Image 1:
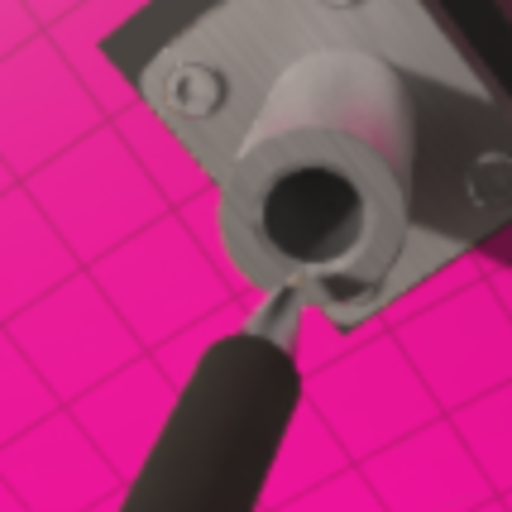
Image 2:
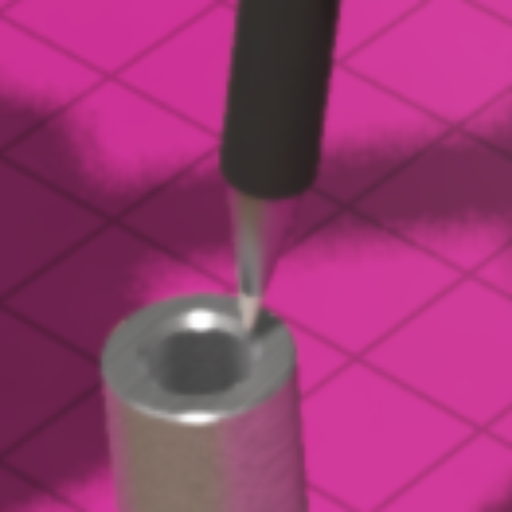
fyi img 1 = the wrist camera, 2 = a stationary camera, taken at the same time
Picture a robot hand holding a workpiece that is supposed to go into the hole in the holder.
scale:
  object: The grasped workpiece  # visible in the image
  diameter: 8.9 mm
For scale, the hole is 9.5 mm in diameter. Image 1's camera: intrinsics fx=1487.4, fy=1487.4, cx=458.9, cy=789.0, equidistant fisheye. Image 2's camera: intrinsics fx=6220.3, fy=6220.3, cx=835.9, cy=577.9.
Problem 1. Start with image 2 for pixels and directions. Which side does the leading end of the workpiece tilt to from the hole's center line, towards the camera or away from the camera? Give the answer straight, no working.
Away

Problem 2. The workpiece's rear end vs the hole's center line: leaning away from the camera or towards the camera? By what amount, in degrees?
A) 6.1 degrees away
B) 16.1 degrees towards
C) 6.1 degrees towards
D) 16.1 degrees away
C
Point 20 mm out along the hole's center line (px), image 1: (294, 288)
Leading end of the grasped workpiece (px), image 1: (301, 273)
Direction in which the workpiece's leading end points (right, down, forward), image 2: [-0.16, 0.66, 0.73]
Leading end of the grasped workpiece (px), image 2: (248, 326)
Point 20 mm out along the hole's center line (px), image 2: (184, 182)
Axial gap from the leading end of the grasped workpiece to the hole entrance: 2.8 mm

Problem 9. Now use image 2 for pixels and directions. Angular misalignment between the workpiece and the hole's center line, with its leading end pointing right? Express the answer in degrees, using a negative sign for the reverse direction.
-8.2

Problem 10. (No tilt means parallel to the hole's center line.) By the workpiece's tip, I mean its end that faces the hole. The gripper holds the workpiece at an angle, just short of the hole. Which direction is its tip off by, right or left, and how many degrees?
Left, 8.2 degrees
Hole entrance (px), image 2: (199, 353)
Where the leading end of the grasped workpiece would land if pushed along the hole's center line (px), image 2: (249, 349)
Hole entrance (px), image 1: (312, 218)
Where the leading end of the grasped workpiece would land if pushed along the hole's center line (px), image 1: (303, 264)

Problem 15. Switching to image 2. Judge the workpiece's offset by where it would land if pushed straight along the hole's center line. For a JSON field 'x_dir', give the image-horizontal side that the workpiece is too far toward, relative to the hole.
right

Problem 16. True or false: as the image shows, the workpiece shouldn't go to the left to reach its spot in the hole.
False
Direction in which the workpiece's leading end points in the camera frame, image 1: [0.12, -0.70, 0.70]
